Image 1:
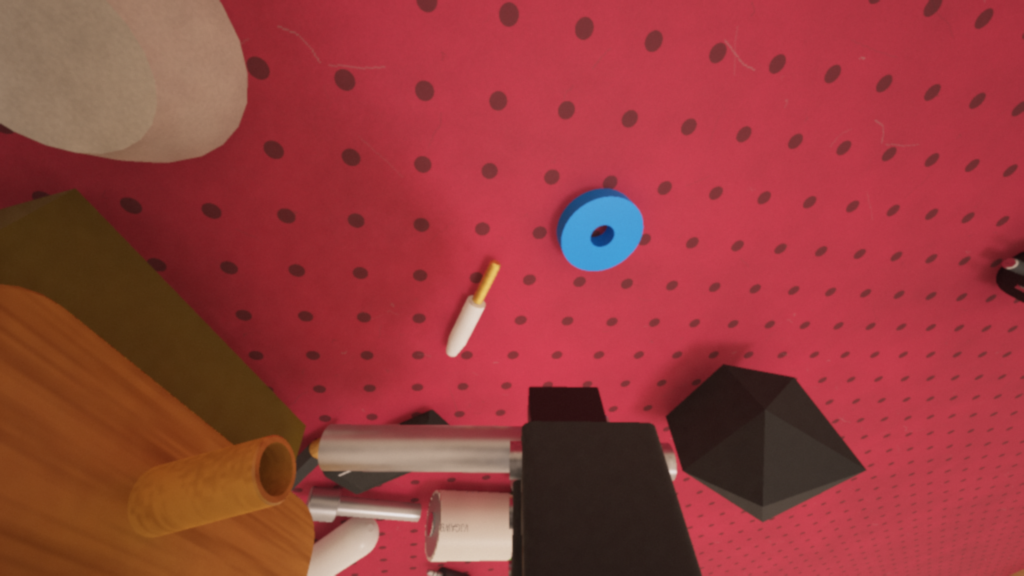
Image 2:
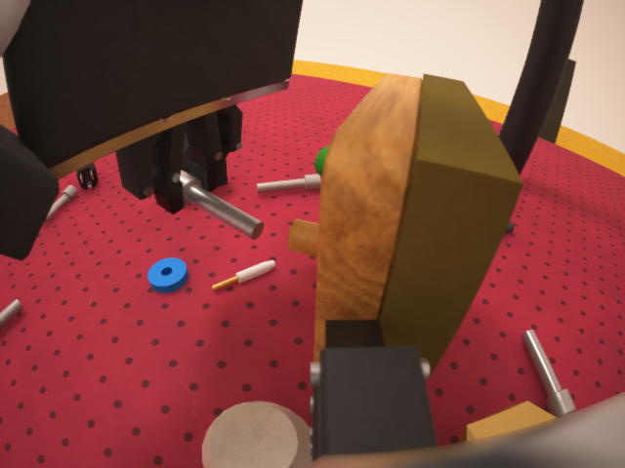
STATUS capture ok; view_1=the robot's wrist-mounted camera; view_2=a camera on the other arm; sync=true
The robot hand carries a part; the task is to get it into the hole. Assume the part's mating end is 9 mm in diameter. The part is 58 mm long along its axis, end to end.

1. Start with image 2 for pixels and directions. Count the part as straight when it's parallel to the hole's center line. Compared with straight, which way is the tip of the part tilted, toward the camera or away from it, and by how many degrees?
Toward the camera, 4°
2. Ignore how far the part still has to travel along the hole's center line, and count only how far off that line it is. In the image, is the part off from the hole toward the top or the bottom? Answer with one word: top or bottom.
bottom
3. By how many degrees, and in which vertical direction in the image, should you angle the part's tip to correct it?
15° up
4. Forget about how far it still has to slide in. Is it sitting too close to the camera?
Yes
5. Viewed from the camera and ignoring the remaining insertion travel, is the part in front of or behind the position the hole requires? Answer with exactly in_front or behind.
in_front
